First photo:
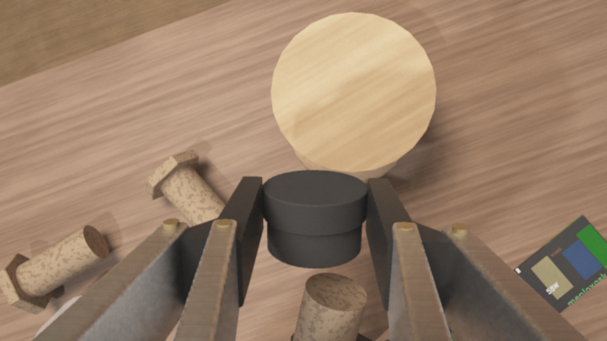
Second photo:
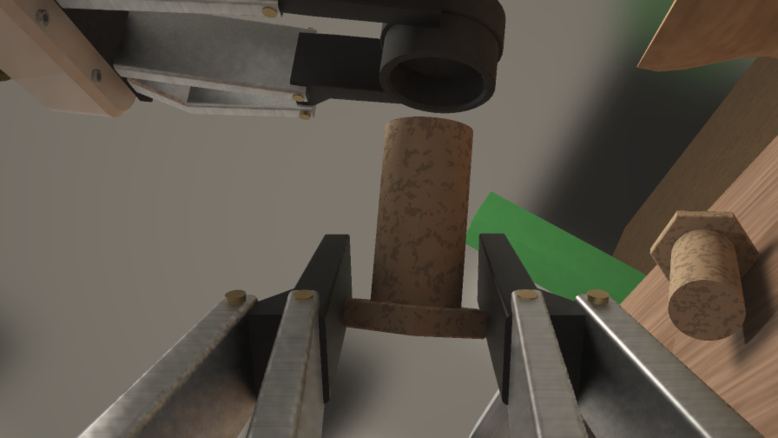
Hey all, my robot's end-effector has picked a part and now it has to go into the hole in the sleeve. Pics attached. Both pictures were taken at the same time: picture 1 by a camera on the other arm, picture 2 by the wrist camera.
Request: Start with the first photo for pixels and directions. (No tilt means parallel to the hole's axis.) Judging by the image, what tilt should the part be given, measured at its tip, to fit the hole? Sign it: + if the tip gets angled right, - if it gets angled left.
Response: -11°

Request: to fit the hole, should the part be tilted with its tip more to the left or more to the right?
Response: left

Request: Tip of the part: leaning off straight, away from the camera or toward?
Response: Toward

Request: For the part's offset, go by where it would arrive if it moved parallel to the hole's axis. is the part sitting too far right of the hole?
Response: yes

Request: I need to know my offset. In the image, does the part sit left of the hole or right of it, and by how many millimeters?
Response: Right of it, 9.5 mm

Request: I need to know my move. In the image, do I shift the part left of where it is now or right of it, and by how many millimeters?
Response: Left of it, 9.5 mm
